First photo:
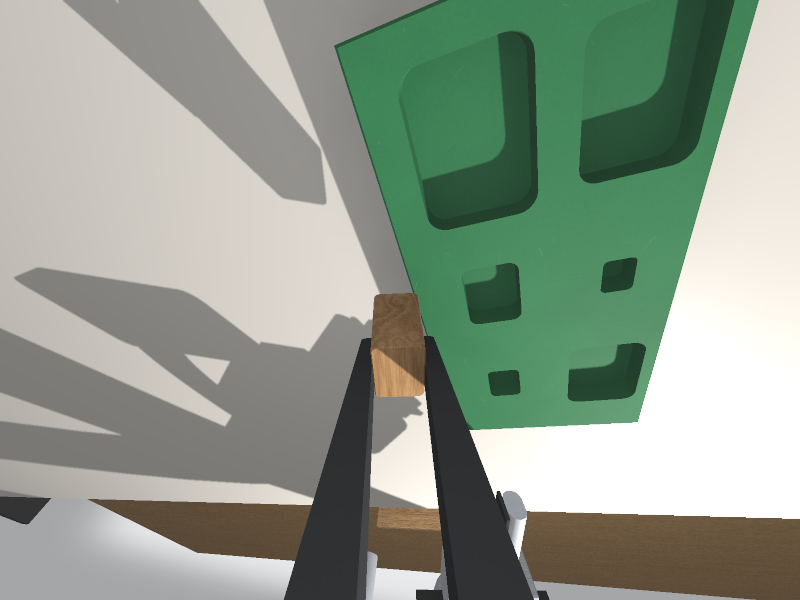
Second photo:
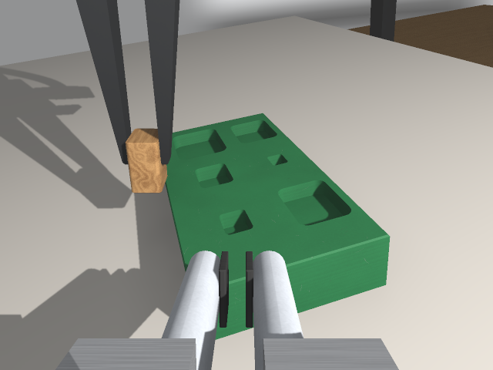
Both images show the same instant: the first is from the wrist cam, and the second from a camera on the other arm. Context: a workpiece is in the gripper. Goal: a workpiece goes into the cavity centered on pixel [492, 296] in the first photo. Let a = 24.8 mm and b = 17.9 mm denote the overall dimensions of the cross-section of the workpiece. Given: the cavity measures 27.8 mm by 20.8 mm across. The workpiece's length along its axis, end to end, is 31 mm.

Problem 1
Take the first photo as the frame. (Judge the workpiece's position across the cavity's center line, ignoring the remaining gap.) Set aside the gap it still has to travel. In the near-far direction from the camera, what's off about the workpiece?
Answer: It's too far from the camera.
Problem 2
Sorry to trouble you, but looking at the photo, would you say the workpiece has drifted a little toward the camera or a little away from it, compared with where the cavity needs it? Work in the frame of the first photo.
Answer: away
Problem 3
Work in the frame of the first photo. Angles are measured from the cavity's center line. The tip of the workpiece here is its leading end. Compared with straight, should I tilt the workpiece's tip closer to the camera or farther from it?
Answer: Closer to the camera.
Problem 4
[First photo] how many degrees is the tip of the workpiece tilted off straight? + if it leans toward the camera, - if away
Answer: -2°
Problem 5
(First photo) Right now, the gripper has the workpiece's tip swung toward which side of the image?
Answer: Left
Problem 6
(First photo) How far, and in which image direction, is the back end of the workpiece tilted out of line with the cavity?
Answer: 8° to the right
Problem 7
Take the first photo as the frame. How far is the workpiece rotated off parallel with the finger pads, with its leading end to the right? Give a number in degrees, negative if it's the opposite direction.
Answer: 0
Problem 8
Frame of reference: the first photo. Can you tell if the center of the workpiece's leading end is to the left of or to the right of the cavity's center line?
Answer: Left
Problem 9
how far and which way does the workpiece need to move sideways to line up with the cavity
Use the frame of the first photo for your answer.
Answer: 39 mm right
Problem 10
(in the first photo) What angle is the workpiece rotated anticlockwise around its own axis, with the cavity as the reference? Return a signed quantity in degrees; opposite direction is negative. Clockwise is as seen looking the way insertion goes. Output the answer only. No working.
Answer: -15
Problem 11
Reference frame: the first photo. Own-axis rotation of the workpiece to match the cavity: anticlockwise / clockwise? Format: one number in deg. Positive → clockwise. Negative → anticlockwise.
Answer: -15
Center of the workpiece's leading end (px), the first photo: (396, 317)
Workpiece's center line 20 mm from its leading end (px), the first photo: (398, 350)
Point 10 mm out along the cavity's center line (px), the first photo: (495, 311)
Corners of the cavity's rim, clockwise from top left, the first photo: (460, 271), (518, 261), (522, 318), (470, 325)
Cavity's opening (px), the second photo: (213, 175)
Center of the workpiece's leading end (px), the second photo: (150, 183)
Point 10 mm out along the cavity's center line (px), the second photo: (210, 161)
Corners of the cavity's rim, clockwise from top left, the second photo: (194, 169), (224, 162), (234, 181), (201, 189)
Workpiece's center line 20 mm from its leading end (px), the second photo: (147, 153)
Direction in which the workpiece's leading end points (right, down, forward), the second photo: [-0.02, 0.89, 0.46]
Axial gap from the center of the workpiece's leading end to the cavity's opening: 4 mm
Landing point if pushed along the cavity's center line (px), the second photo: (152, 189)
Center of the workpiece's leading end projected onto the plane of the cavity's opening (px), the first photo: (397, 311)
